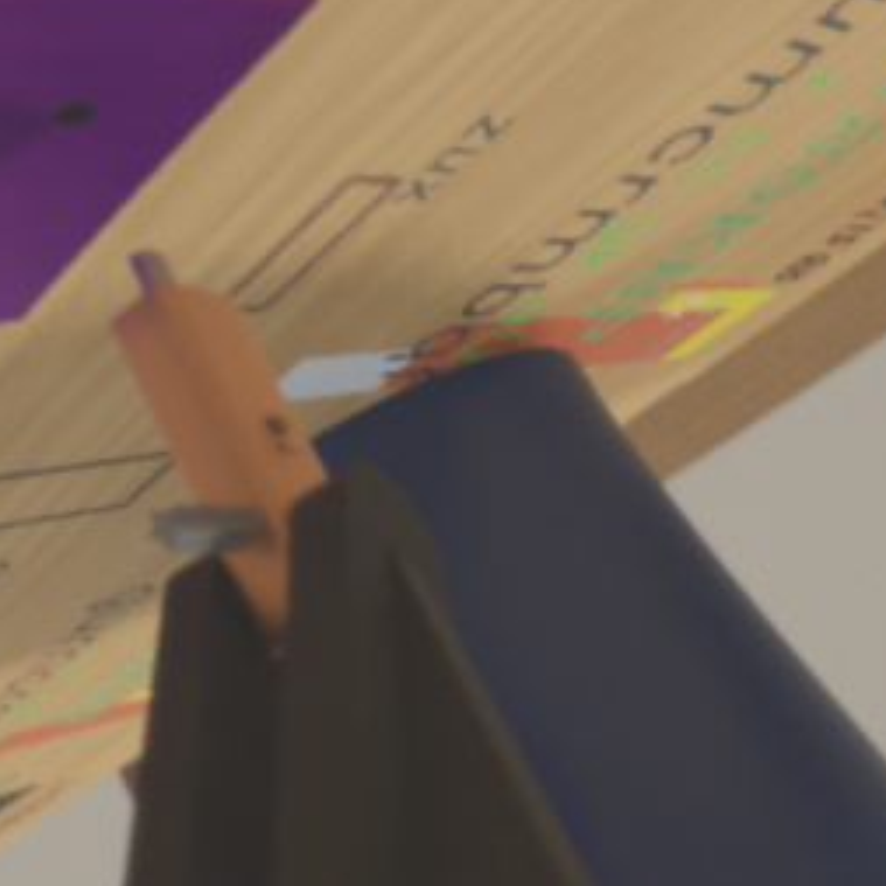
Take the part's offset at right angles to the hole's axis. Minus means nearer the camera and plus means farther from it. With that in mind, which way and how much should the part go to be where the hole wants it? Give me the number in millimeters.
-4.3 mm
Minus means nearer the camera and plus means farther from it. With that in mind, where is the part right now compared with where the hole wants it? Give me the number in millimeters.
+4.3 mm
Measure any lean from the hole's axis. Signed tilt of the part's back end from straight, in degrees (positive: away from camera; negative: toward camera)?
-4°
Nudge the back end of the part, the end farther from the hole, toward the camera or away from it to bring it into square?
Away from it
